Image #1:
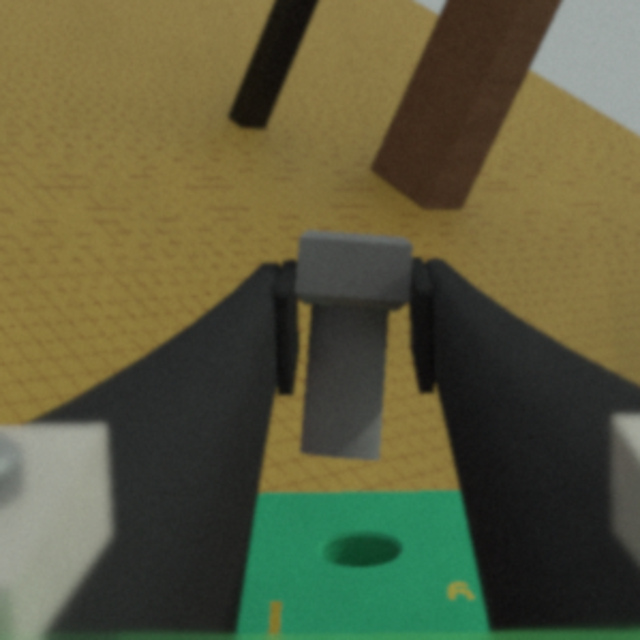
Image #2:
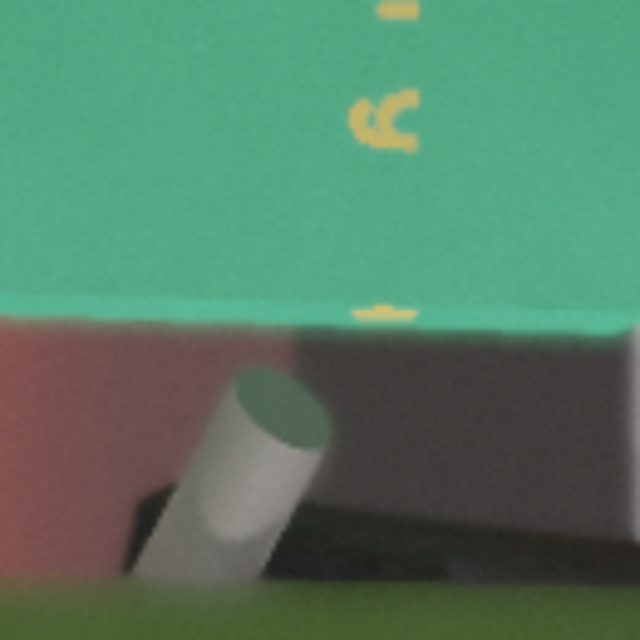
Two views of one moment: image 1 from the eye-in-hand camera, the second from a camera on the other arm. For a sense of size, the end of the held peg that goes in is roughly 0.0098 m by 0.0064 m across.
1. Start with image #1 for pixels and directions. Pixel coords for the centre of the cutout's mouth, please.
[360, 548]
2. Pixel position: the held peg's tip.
[339, 455]
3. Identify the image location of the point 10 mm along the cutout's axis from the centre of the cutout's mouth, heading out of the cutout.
[358, 480]
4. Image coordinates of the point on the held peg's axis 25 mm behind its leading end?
[354, 252]
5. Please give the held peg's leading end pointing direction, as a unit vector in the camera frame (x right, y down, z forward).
[-0.08, 0.98, -0.16]
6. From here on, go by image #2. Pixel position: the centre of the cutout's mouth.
[231, 172]
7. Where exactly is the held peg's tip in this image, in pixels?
[283, 407]
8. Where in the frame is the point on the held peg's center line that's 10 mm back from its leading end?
[205, 554]
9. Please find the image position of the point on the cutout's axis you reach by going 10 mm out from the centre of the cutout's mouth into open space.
[231, 337]
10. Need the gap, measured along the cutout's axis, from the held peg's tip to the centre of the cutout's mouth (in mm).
15.3 mm
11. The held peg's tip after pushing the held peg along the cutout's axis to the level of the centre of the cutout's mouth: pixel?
[284, 157]
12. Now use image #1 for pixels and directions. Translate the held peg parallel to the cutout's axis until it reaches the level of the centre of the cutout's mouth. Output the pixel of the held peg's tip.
[343, 562]
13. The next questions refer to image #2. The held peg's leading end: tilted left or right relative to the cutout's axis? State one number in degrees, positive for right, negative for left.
27
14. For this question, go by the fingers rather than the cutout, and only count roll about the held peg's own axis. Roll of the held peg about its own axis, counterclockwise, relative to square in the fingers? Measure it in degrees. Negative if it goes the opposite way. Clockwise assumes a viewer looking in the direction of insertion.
1
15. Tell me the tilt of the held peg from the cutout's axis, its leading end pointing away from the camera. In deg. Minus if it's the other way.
5
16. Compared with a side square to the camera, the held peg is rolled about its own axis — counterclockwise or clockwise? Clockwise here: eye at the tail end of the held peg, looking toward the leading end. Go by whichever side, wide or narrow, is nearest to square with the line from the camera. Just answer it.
clockwise
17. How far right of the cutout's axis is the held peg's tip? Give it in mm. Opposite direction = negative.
3.0
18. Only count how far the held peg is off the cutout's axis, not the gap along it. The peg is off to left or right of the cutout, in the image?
Right
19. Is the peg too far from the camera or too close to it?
Too far from the camera, by 2.0 mm.
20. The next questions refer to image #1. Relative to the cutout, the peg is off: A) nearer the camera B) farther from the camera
A
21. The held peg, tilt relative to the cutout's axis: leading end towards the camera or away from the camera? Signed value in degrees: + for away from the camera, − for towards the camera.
-27
